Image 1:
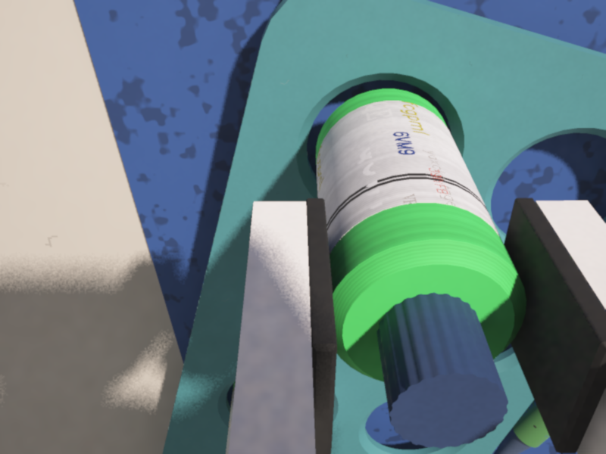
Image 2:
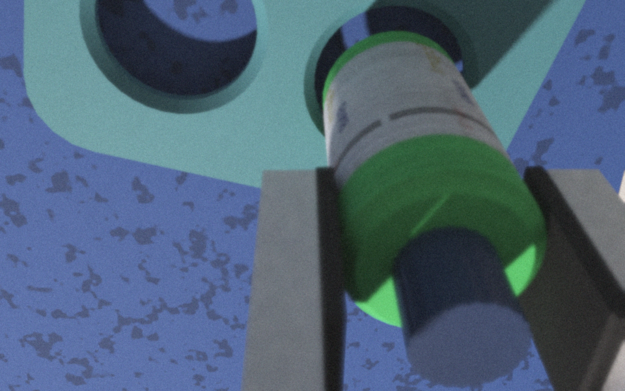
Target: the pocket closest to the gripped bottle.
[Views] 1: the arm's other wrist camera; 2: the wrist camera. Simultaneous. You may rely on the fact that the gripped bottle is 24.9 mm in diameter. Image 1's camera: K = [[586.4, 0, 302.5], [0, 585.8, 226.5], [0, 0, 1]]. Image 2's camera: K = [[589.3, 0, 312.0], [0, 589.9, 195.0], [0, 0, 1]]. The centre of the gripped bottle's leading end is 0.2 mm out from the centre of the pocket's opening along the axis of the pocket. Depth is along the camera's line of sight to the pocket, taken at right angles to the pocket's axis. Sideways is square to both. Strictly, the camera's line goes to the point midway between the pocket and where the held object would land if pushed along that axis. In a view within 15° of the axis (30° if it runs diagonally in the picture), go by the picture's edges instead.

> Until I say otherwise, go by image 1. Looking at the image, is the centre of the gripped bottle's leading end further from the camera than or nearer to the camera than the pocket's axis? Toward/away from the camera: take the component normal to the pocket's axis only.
Nearer
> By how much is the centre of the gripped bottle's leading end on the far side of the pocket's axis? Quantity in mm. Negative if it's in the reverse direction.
-1.4
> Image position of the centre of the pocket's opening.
(379, 153)
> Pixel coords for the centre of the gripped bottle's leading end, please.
(381, 147)
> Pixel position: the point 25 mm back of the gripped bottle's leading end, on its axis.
(400, 221)
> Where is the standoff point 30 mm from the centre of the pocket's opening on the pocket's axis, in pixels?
(403, 248)
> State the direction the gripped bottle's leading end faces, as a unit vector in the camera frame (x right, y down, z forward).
[-0.01, -0.57, 0.82]
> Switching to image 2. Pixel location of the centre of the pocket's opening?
(390, 85)
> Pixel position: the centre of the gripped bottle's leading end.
(389, 93)
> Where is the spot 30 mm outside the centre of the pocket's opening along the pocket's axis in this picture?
(418, 172)
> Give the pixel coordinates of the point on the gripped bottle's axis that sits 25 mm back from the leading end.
(411, 163)
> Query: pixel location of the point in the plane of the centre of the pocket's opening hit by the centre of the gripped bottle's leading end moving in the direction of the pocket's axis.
(389, 93)
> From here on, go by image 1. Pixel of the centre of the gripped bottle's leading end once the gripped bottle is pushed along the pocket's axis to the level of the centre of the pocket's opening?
(380, 146)
